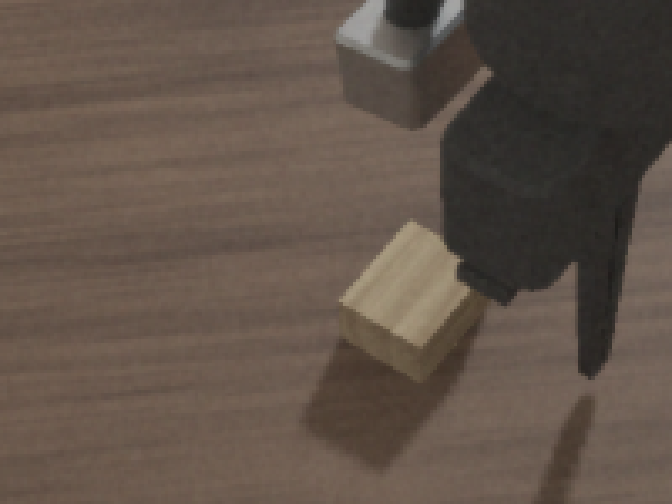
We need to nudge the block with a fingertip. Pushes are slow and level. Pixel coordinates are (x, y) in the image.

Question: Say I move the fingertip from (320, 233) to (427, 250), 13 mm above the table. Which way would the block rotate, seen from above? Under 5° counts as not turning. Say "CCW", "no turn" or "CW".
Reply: CW
